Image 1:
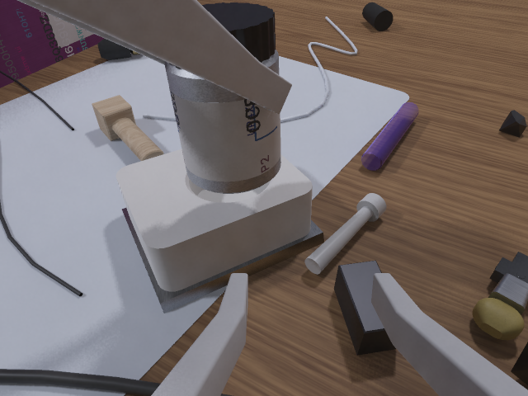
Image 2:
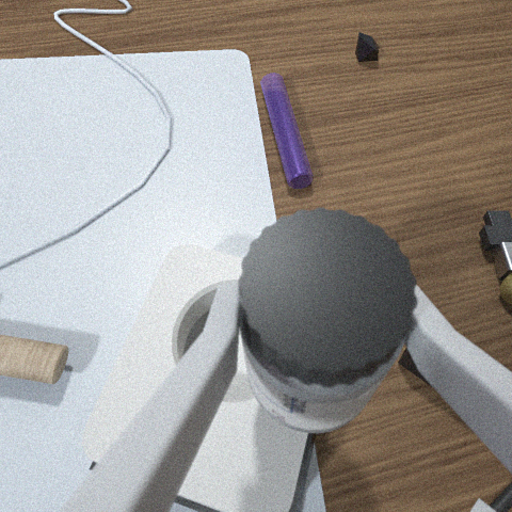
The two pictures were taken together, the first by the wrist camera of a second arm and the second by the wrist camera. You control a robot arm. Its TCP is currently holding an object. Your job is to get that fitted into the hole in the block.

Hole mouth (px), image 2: x=233, y=336
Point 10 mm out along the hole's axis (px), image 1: x=228, y=158
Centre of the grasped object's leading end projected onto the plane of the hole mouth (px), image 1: x=239, y=212
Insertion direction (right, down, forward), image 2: [0.03, 0.59, 0.81]

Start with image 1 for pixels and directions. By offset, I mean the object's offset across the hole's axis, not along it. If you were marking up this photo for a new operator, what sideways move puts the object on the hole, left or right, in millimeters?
Left, 2.4 mm

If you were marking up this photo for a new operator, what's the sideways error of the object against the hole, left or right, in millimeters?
Right, 2.4 mm
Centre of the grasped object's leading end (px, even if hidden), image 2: x=310, y=364
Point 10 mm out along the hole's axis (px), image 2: x=232, y=327
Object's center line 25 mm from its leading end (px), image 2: x=315, y=338

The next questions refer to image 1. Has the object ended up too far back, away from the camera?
No

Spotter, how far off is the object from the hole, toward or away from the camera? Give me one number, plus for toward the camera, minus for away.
+32.6 mm
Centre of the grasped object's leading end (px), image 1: x=234, y=167
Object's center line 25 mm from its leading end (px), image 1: x=228, y=115
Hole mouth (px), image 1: x=229, y=174
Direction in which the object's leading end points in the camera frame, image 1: [0.05, 0.78, 0.62]
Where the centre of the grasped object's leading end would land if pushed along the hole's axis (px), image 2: x=305, y=385
